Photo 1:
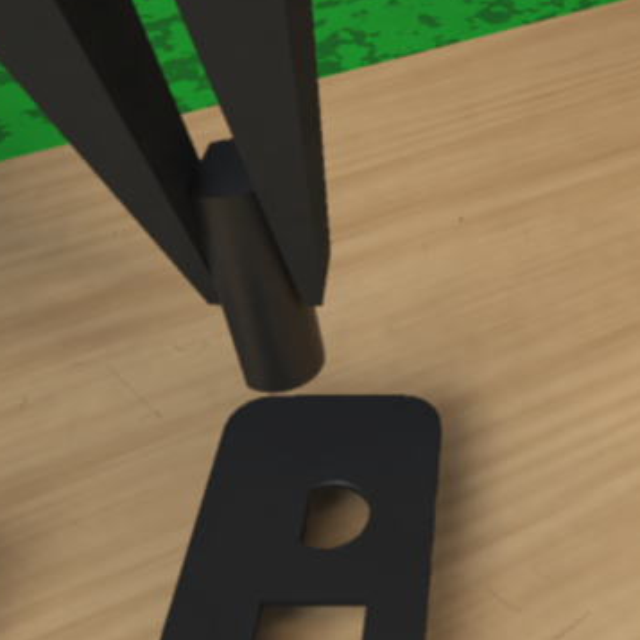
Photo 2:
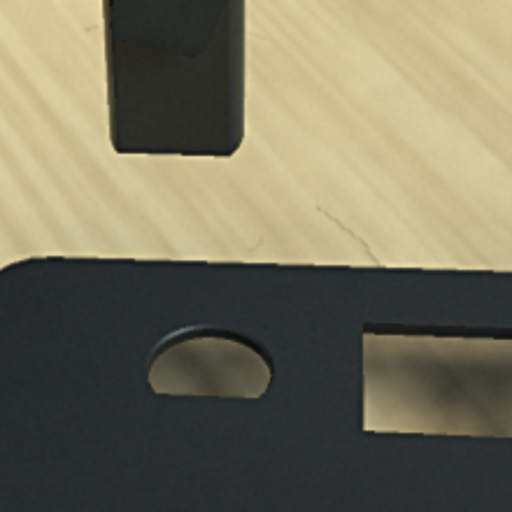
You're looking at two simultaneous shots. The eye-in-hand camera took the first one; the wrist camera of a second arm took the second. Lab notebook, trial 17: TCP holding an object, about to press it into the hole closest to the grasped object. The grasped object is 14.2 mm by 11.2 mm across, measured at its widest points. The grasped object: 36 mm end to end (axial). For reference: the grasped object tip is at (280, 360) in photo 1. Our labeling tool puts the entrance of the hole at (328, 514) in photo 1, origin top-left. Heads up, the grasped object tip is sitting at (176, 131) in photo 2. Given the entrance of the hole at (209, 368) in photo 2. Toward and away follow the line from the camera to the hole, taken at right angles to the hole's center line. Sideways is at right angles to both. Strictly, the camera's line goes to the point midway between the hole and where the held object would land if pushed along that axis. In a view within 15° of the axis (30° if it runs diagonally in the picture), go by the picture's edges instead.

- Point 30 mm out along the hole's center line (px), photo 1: (300, 404)
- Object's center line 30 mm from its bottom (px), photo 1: (238, 203)
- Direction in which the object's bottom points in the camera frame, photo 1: [0.00, 0.70, 0.71]
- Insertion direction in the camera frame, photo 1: [0.00, 0.70, 0.71]
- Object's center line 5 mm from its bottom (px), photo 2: (175, 92)
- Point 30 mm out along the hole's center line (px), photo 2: (207, 170)
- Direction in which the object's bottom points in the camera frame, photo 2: [0.09, 0.75, 0.66]
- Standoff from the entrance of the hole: 37.0 mm
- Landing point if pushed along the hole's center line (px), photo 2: (182, 381)
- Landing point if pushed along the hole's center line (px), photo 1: (318, 500)
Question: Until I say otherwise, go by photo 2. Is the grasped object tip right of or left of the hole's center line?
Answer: Left
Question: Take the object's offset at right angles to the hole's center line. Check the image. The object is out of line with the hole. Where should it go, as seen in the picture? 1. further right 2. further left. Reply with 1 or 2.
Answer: 1
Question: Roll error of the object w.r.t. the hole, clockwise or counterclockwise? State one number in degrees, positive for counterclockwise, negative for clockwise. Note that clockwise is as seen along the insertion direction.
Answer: -1
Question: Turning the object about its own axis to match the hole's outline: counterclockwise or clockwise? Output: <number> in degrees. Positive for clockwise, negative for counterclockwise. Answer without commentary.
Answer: -1
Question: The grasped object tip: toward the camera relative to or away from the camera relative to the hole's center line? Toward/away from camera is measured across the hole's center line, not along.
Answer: Toward
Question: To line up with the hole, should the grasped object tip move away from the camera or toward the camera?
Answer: Away
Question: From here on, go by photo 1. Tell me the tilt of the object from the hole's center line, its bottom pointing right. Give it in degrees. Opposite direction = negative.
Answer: 0
